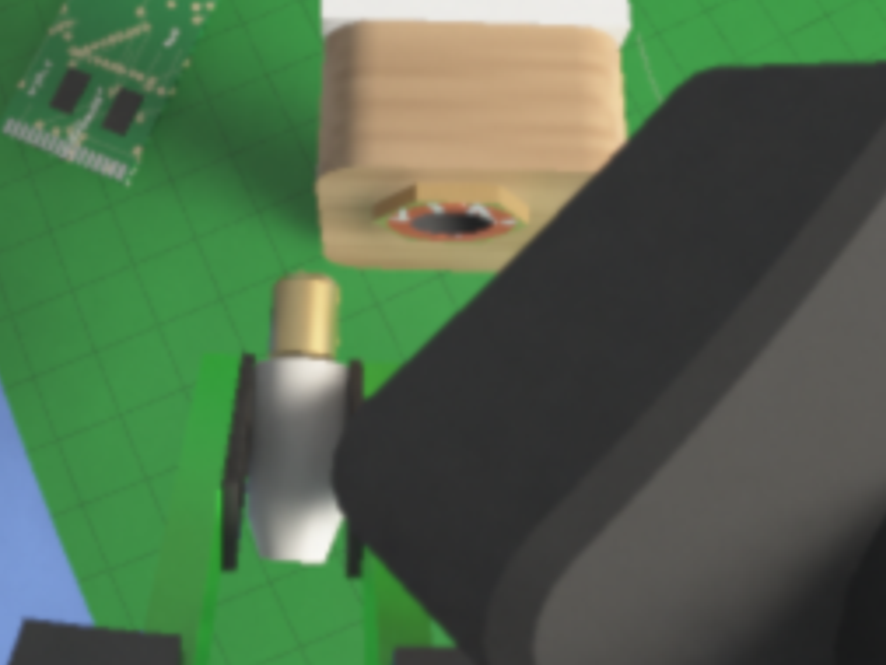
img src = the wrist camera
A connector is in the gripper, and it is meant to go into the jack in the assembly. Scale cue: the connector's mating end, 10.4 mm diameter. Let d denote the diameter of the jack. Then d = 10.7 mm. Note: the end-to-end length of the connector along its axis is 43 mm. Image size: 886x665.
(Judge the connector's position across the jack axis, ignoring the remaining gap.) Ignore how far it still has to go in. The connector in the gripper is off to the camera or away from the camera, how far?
Away from the camera, 30.1 mm.
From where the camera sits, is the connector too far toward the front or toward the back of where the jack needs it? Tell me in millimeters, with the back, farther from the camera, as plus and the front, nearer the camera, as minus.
+30.1 mm
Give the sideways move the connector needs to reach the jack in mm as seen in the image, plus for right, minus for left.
+20.0 mm
